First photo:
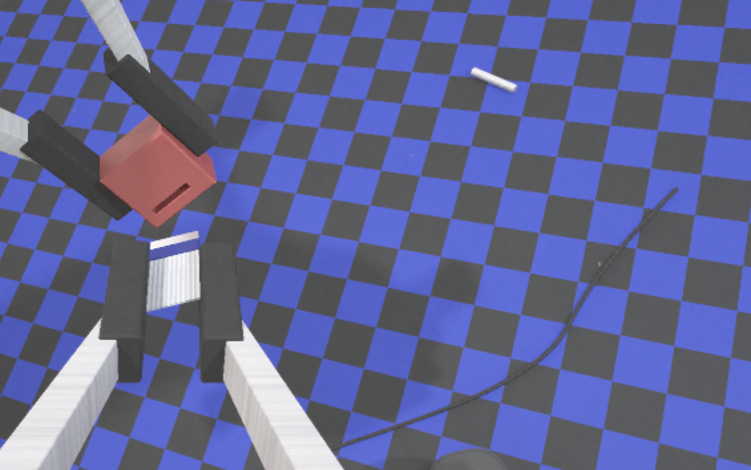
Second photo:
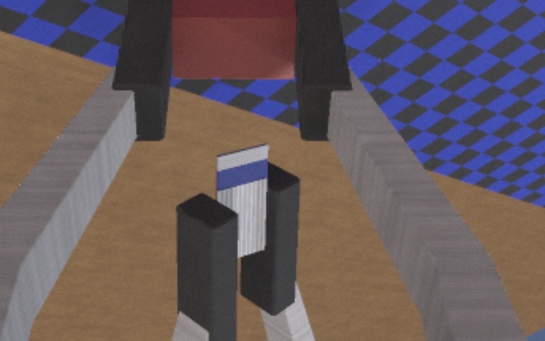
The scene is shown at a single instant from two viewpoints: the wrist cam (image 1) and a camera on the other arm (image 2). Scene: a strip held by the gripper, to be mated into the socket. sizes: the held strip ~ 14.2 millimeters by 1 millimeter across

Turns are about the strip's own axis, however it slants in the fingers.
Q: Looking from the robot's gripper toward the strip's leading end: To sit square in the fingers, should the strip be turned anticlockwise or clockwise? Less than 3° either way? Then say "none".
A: Clockwise

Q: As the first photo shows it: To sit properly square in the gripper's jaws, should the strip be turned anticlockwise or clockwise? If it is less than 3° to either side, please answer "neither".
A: Clockwise

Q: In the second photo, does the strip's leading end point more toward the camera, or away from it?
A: Toward

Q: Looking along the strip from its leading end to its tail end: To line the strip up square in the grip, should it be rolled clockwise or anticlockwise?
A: Anticlockwise
